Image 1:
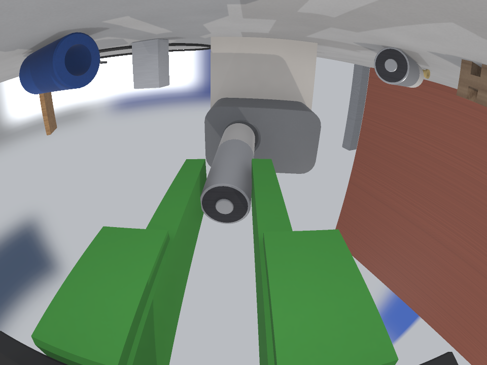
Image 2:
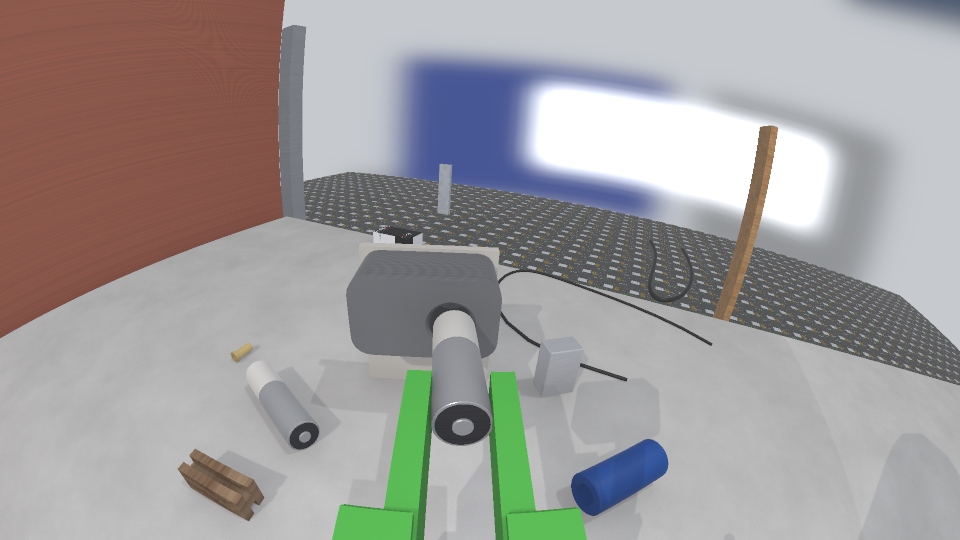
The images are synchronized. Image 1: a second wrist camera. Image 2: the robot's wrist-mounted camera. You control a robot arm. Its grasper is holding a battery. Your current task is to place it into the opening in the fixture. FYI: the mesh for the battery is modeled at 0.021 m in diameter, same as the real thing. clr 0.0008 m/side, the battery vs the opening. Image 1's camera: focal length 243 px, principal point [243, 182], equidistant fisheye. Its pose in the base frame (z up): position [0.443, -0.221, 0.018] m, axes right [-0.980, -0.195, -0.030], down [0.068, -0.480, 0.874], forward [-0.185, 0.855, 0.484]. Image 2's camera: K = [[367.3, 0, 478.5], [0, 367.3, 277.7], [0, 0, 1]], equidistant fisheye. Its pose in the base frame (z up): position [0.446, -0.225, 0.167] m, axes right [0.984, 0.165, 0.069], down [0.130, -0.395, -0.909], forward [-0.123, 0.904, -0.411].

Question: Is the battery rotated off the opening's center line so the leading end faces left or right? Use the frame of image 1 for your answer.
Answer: right
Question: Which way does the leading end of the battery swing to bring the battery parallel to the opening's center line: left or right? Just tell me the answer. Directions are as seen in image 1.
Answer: left
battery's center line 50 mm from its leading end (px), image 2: [459, 390]
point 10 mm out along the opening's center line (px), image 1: [241, 143]
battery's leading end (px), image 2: [454, 328]
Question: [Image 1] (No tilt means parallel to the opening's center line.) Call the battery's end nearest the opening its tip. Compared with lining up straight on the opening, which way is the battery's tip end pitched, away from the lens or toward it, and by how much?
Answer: Toward the lens, 4.6°
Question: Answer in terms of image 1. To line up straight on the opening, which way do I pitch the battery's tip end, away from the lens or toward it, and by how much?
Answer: Away from the lens, 4.6°
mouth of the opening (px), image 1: [241, 138]
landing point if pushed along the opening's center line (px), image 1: [239, 137]
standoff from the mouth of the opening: 2 mm
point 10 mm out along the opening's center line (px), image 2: [450, 335]
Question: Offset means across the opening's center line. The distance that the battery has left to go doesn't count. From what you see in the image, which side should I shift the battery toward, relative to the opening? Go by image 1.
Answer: The right
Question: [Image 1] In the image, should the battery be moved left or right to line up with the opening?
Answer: Right
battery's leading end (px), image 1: [238, 138]
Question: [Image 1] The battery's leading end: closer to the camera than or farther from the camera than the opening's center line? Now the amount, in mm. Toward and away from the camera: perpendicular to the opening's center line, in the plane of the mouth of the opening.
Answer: closer, 1 mm
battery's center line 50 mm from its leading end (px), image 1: [230, 179]
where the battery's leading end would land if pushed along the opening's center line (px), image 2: [454, 326]
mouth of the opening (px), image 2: [450, 324]
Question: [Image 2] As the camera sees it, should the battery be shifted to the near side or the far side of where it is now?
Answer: the near side
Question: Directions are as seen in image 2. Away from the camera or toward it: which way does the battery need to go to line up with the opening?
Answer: toward
